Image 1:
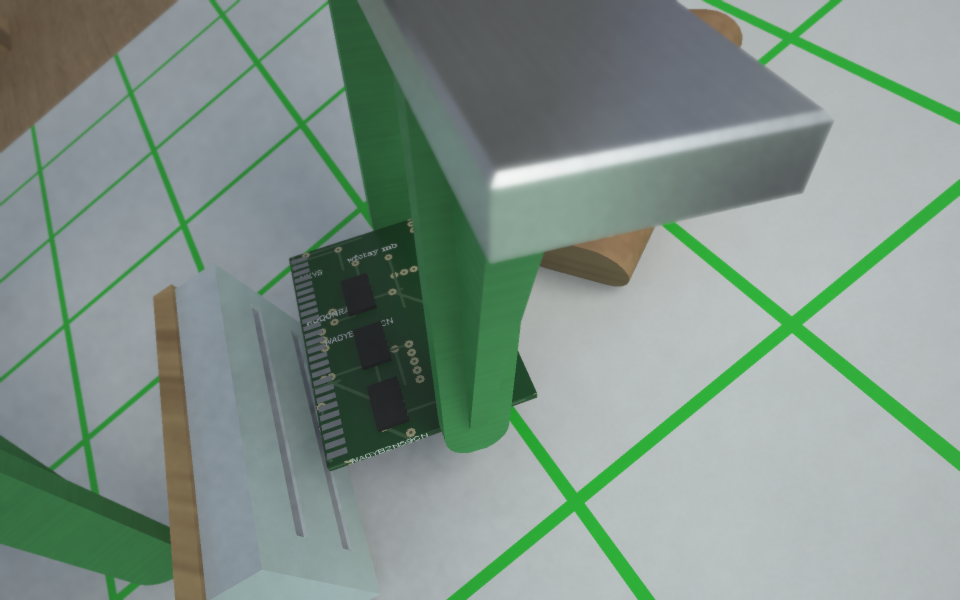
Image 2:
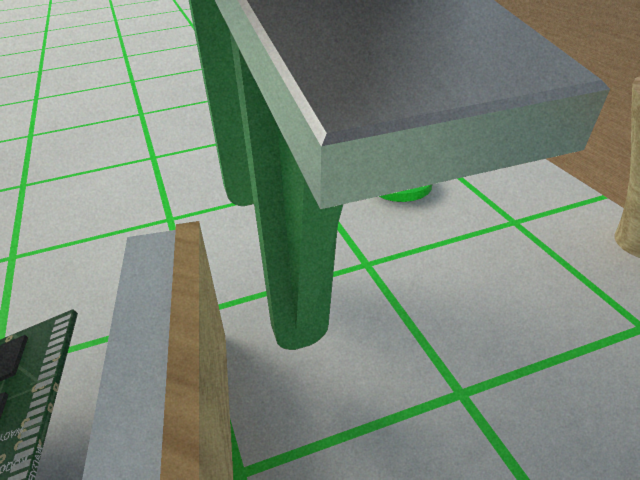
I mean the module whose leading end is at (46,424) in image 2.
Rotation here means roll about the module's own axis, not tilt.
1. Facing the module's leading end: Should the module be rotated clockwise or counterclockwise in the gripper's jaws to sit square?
Counterclockwise
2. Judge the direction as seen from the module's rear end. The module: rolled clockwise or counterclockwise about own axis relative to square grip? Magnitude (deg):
Counterclockwise, 2°
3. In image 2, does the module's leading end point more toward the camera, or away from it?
Toward
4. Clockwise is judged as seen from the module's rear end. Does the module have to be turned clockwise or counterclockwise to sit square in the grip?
Clockwise
